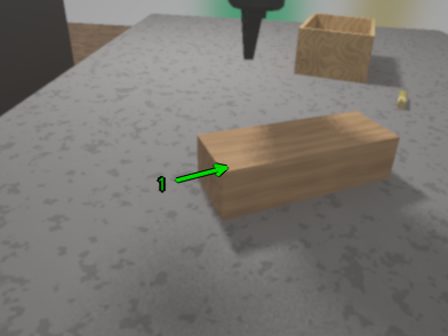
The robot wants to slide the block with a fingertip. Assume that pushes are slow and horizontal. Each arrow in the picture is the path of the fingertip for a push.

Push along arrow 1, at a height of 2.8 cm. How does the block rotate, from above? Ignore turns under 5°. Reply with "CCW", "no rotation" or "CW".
no rotation
